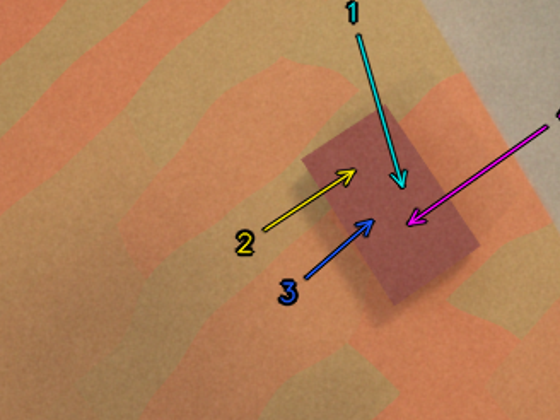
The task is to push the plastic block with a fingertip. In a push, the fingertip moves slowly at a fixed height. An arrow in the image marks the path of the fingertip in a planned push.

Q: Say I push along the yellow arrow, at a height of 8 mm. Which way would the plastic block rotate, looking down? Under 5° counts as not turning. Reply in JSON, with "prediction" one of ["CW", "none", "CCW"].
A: {"prediction": "CW"}
